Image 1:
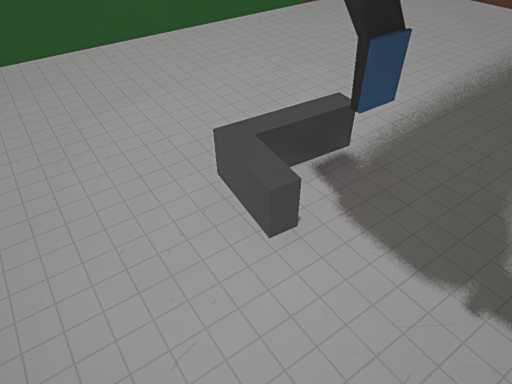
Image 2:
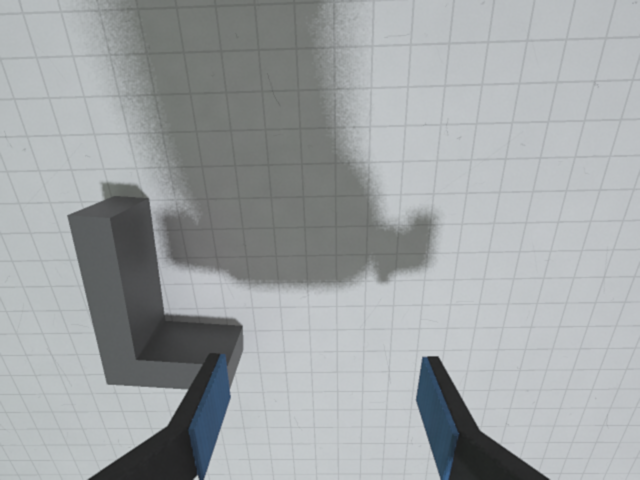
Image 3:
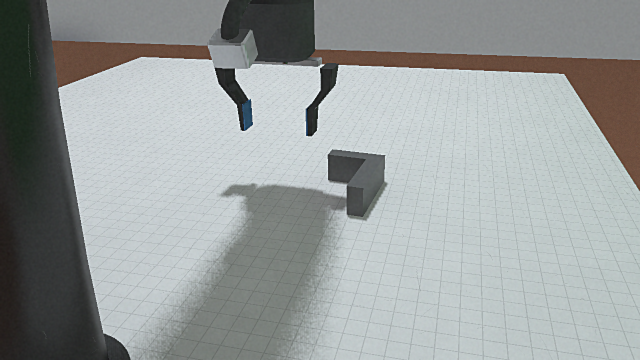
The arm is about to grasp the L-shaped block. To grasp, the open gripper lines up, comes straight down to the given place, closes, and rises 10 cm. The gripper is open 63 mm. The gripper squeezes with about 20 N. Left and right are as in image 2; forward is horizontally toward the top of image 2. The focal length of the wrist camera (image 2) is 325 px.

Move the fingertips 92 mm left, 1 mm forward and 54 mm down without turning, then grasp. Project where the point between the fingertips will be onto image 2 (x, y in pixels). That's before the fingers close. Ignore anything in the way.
(135, 288)

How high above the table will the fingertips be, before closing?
7 mm

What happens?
It's held firmly, and lifts cleanly.

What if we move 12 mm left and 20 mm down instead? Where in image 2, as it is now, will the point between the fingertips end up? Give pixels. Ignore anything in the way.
(293, 337)

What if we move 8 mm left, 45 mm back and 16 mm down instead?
(303, 428)

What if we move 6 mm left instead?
(306, 376)

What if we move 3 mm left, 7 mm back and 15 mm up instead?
(313, 431)
